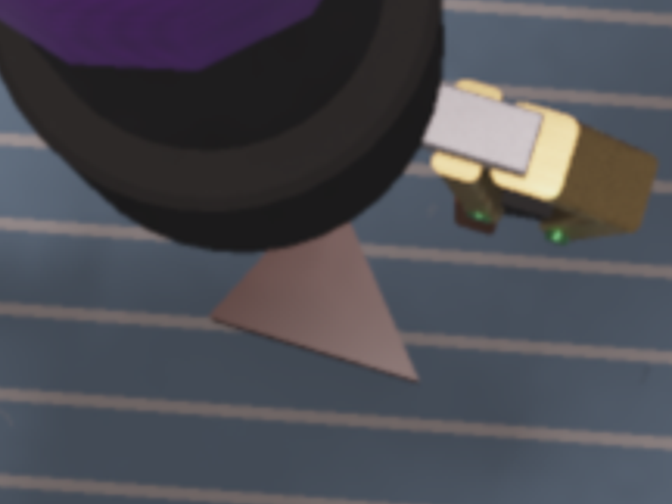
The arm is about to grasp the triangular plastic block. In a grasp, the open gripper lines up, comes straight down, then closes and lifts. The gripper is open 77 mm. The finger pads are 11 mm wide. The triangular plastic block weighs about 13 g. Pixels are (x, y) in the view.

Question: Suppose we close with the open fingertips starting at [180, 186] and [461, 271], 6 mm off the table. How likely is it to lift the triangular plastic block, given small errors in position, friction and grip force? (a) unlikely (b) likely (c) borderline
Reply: c
